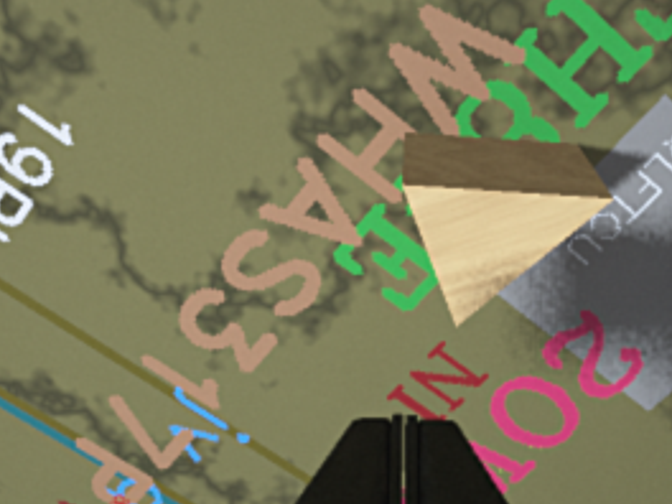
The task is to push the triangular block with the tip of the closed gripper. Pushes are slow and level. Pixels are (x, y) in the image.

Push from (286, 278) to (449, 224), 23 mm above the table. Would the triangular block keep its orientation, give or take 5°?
Yes
